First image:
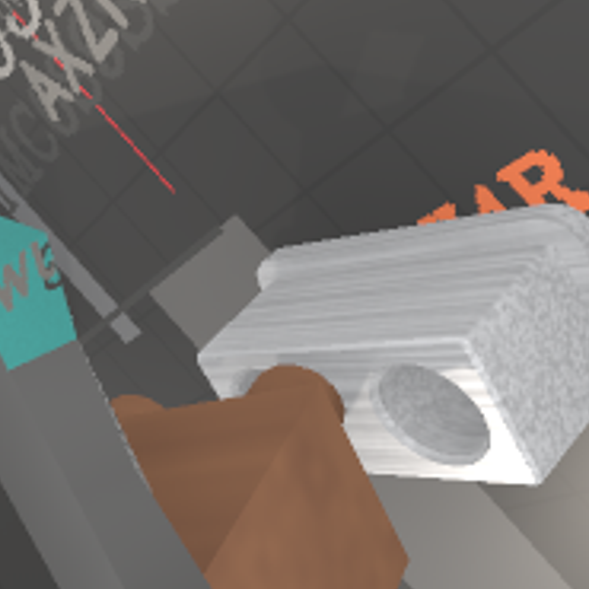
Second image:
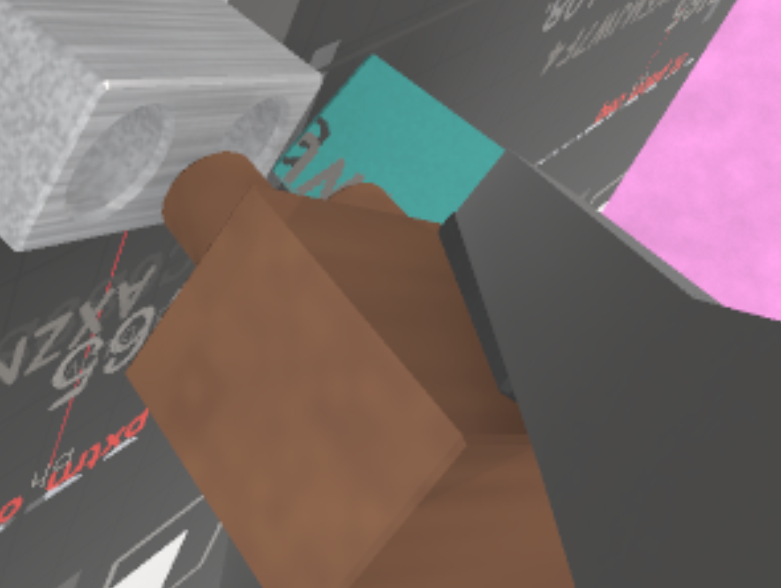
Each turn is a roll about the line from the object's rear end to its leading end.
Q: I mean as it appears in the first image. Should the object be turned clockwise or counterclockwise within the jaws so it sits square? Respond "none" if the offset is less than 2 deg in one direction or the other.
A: clockwise
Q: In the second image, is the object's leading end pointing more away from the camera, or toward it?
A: away
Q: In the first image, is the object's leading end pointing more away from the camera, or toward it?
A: away
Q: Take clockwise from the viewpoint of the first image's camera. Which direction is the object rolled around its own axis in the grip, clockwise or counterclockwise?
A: counterclockwise
